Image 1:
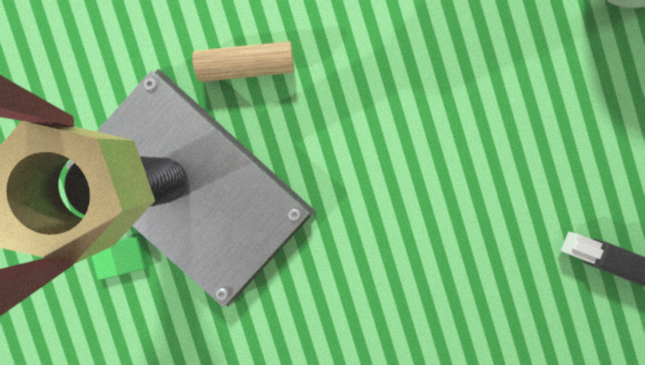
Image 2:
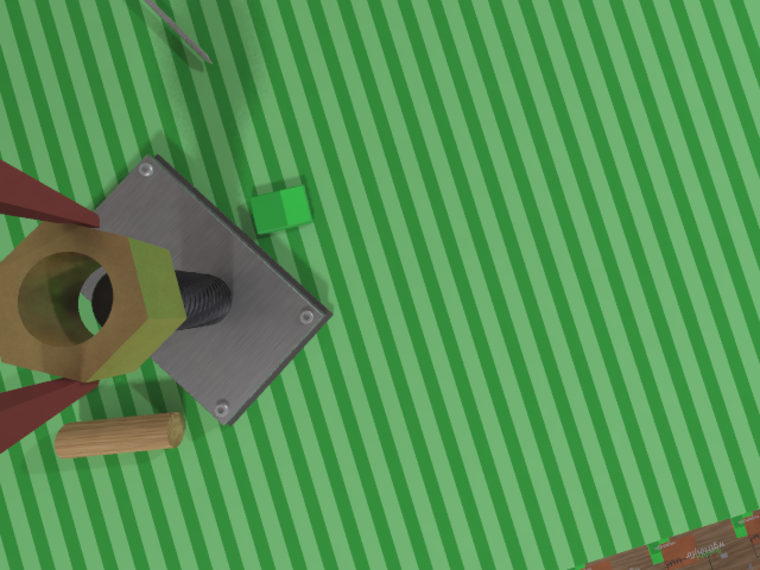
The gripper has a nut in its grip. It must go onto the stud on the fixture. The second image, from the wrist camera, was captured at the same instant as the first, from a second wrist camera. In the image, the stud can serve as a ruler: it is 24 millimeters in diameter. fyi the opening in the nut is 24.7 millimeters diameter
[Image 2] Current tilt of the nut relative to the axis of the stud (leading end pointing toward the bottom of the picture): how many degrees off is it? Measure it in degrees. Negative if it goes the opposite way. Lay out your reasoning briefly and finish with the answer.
Leading end at [118, 301]
20 mm back along its center line: [66, 298]
If it were straight, that would be at [66, 302]
The difference has a component of 3.9 px toward the top of the picture
At about 3.87 px/mm, that's 3.9 / 3.87 = 1.0 mm
Its rear end leans asin(1.0 / 20) = 3° that way, so its leading end points toward the bottom of the picture
Answer: +3

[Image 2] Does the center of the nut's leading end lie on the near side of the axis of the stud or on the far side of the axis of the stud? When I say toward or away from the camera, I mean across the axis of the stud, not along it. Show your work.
Image 2: leading end at [118, 301], stud at [126, 301]
Image 1: leading end at [93, 186], stud at [94, 186]
Let g be the gap along the axis, d the offset away from image 2's camera, and s the offset downward in image 2
s ≈ 0.0 mm
In image 2 it looks 2.2 mm out along the axis: 0.54 g + 0.84 d = 2.2
In image 1 it looks 0.3 mm out along the axis: 0.55 g - 0.83 d - 0.05 s = 0.3
Solving: g = 2.3 mm, d = 1.2 mm
Answer: far side

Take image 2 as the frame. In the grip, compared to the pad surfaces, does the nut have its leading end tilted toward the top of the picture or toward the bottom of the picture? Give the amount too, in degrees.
down, 5°
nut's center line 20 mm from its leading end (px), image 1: [49, 193]
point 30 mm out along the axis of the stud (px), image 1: [22, 192]
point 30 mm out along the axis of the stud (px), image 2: [45, 303]
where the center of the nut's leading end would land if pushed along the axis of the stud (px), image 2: [123, 301]
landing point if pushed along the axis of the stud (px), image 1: [97, 186]
